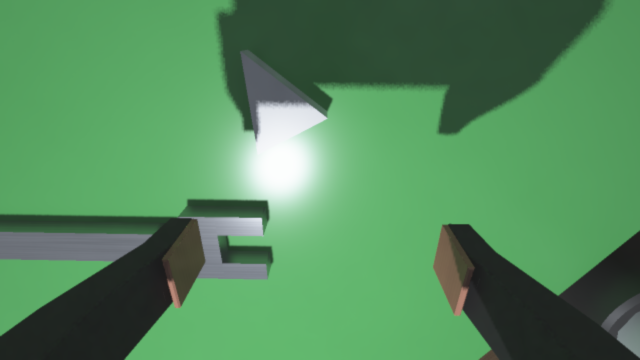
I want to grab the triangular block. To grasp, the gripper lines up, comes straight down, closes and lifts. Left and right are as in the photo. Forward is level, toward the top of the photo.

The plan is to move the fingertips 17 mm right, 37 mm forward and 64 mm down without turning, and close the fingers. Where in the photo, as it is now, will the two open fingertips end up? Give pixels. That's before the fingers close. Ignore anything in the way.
[269, 107] and [442, 110]

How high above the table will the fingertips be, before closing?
8 mm

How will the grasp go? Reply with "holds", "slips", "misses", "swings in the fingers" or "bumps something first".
bumps something first
